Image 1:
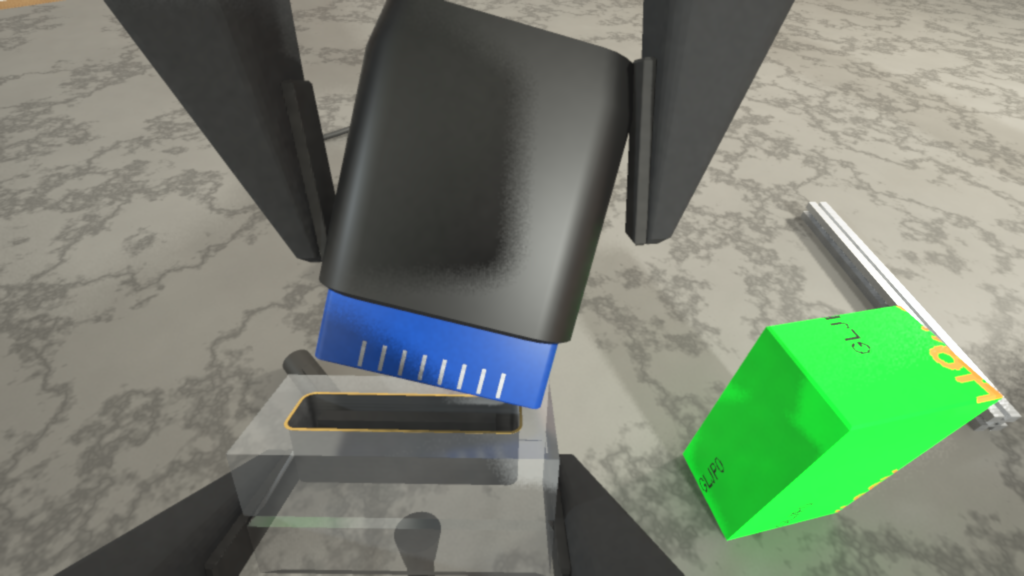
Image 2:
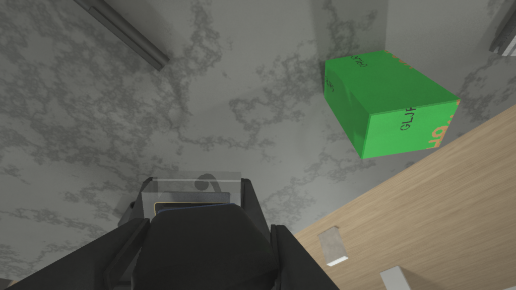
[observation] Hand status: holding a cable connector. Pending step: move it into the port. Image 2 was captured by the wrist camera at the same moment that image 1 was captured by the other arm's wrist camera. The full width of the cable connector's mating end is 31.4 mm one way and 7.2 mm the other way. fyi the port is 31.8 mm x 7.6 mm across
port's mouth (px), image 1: (407, 411)
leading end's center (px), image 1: (432, 376)
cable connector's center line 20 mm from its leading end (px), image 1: (465, 239)
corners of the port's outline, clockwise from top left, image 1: (306, 393), (518, 397), (519, 432), (283, 428)
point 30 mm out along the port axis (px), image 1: (390, 203)
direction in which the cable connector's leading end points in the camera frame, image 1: [-0.25, 0.96, 0.13]
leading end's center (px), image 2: (198, 214)
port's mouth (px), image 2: (192, 210)
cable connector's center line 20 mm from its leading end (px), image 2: (202, 234)
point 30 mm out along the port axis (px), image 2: (174, 266)
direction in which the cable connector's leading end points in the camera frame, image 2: [-0.31, -0.06, 0.95]
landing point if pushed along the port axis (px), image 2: (200, 207)
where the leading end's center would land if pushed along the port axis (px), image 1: (433, 405)
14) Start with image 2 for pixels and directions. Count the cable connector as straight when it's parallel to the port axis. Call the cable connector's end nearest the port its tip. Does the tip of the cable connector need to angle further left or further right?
Further right
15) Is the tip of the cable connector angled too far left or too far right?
Too far left
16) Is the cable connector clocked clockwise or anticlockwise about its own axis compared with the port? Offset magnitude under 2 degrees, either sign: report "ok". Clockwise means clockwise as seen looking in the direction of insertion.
ok
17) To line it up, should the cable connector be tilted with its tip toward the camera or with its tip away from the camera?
Tilt it 19° with its tip toward the camera.
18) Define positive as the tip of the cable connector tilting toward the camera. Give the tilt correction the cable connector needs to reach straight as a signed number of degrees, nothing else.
19
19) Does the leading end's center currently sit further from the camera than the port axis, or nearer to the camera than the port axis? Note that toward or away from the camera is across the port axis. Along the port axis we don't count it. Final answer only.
nearer
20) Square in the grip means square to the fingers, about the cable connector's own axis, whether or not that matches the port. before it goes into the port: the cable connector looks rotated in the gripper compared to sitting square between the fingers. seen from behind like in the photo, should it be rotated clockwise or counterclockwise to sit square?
clockwise
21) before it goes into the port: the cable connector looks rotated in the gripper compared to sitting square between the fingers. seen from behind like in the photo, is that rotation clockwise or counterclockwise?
counterclockwise
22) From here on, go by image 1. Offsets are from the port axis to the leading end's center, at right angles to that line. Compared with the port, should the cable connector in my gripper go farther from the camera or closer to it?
It should go closer to the camera.
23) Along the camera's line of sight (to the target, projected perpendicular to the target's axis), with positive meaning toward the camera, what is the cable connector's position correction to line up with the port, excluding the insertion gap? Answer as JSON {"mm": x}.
{"mm": 0.8}
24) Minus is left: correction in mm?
-3.7 mm
